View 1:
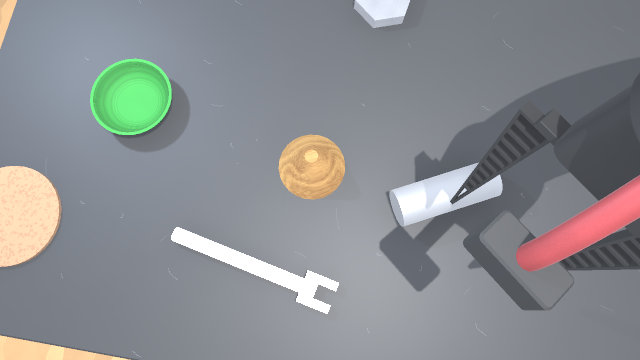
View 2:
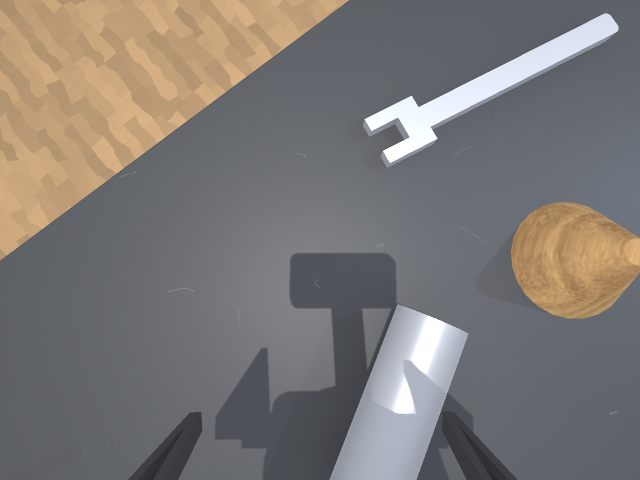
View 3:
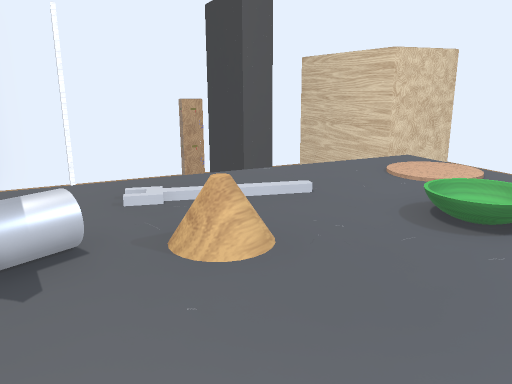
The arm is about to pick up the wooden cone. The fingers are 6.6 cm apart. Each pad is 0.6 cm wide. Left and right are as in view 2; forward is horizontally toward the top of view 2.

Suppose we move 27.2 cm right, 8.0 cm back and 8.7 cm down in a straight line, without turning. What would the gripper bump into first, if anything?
Nothing
